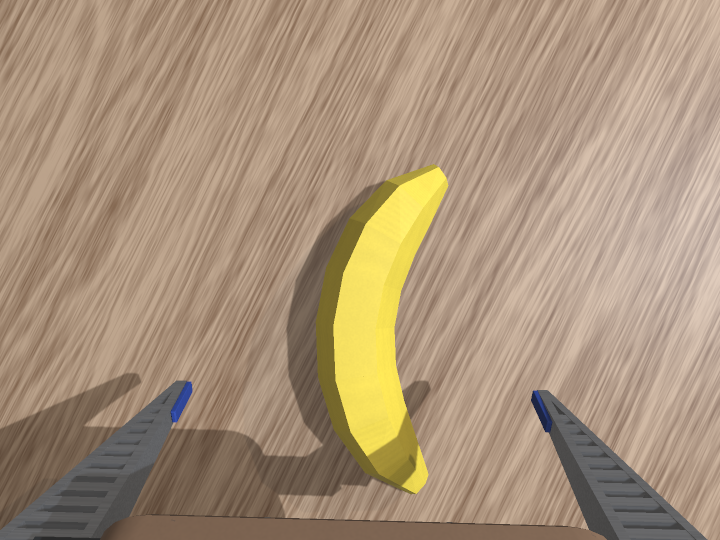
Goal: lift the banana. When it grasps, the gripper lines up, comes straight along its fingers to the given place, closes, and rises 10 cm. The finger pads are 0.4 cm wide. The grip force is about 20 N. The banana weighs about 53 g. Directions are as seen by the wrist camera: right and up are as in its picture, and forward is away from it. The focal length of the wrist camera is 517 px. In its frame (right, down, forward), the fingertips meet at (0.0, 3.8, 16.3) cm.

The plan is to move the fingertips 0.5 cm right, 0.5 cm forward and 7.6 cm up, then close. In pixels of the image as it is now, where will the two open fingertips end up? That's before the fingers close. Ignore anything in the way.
(212, 149) and (542, 157)

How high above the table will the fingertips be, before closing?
3.9 cm

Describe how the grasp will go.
The fingers miss it, and close on air.
